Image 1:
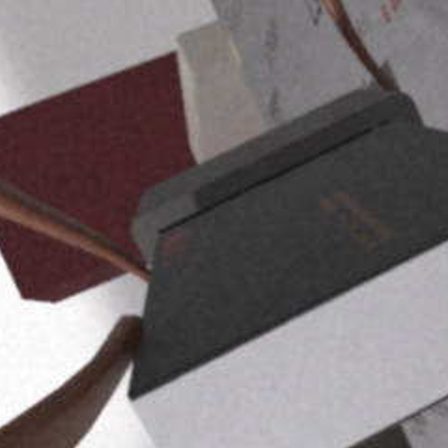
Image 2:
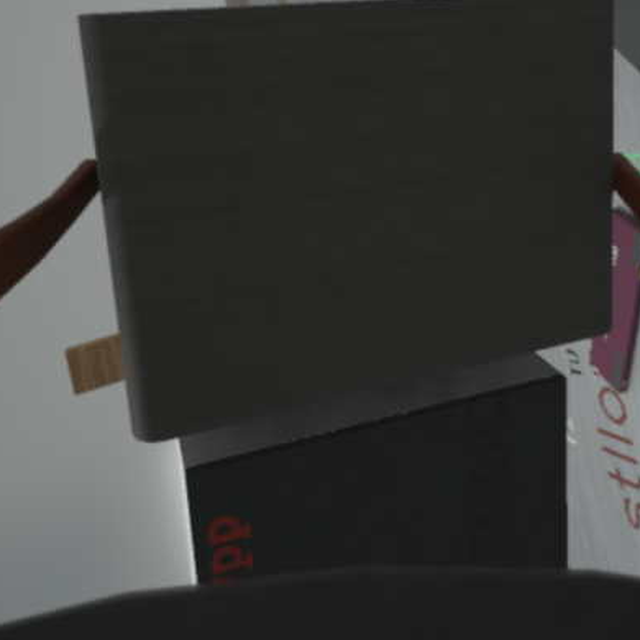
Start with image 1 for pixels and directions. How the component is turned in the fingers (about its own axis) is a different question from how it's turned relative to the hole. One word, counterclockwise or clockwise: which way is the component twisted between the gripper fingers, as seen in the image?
counterclockwise
